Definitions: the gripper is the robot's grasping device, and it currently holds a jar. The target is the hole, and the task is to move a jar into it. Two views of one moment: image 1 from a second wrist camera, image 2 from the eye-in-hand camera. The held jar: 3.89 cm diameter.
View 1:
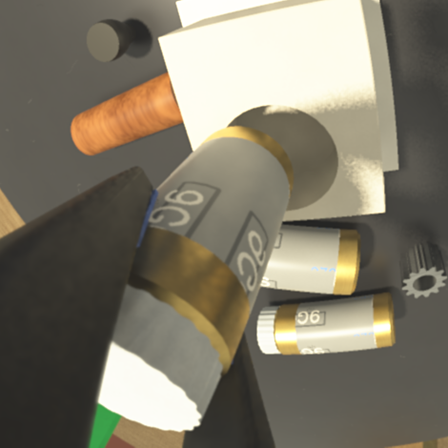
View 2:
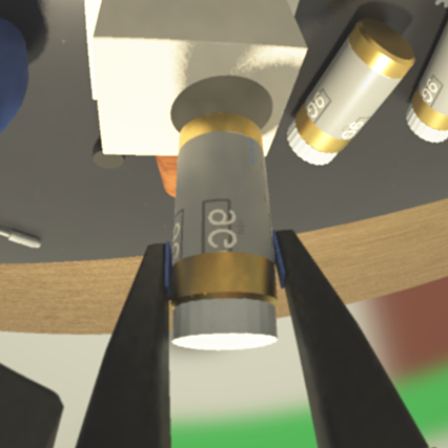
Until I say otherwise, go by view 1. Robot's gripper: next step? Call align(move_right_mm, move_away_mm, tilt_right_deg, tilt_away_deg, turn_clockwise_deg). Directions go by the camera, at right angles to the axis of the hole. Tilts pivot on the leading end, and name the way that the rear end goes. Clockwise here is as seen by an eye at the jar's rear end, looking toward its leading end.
align(10.2, -7.1, 3, 4, 0)
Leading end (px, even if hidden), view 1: (244, 172)
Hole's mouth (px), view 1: (276, 162)
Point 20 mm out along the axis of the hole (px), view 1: (267, 191)
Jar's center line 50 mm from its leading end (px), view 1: (194, 254)
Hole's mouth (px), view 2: (221, 113)
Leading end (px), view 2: (220, 137)
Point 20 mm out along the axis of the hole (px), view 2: (226, 148)
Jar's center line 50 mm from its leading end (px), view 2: (222, 235)
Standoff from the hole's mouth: 3.8 mm
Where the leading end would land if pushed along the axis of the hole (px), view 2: (219, 131)
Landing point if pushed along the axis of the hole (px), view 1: (246, 167)

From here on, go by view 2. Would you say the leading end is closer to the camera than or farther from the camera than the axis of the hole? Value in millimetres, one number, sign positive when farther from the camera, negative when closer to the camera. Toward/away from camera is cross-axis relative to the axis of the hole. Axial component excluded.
12.2

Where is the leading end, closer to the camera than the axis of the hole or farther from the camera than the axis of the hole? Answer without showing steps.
Farther
